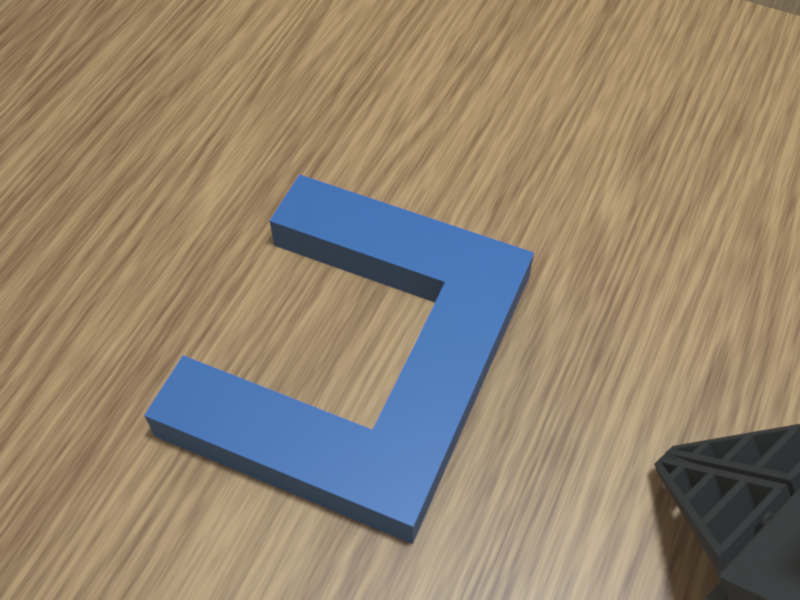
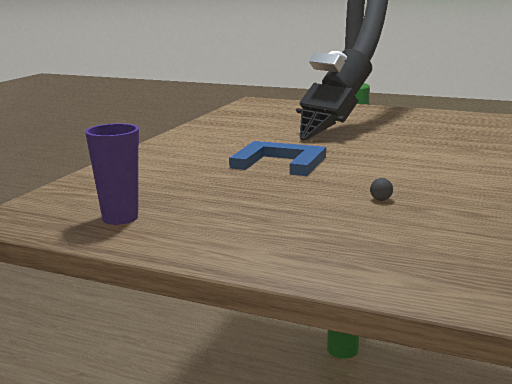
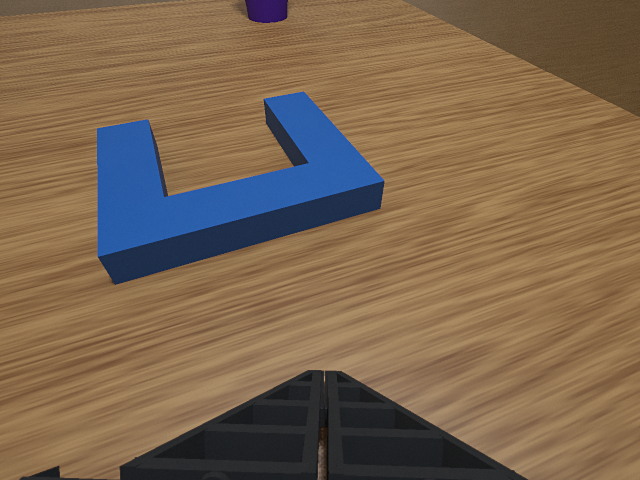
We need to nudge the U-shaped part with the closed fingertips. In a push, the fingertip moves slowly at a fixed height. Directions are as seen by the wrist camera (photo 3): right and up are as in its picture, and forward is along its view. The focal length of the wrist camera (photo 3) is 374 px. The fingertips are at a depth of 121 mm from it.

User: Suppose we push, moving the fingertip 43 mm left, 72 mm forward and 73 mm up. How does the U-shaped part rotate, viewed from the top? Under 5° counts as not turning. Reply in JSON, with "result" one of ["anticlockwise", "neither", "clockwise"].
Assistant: {"result": "neither"}

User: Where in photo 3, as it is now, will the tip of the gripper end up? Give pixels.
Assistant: [239, 185]

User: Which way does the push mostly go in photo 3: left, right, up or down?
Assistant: up
